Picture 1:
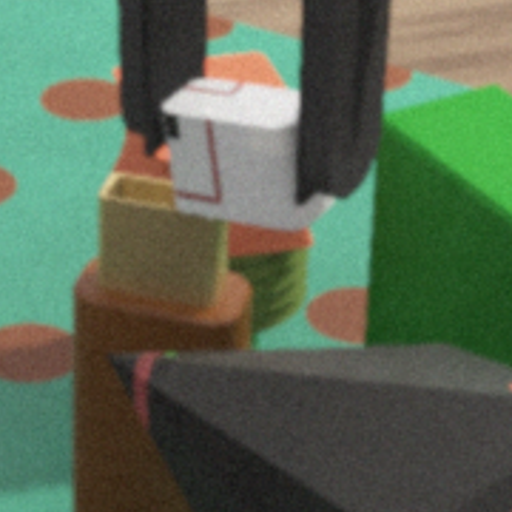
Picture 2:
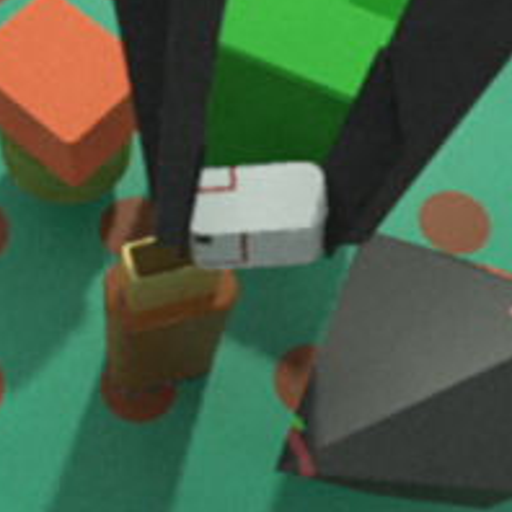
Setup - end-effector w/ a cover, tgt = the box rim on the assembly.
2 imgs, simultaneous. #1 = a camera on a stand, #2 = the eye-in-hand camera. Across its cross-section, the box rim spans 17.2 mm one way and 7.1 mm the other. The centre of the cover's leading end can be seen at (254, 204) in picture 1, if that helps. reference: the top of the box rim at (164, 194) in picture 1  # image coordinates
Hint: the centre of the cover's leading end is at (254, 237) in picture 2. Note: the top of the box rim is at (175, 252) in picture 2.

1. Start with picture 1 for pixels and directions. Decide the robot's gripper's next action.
Tilt the cover's tail end 9 degrees right and 3 degrees to the near side, pivoting on its lower end. Roll it 15 degrees counterclockwise, as seen from its tail end. Move the cover 12.4 mm left and 5.1 mm to the far side. Then push it straight on.
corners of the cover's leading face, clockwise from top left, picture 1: (168, 211), (209, 176), (342, 198), (302, 234)
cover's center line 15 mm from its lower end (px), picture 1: (241, 105)
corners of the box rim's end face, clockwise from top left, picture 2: (120, 246), (216, 221), (230, 258), (132, 283)
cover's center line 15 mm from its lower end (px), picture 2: (254, 199)
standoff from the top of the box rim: 1.8 mm
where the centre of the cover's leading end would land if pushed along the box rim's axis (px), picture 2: (253, 241)
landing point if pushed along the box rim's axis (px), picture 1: (254, 215)
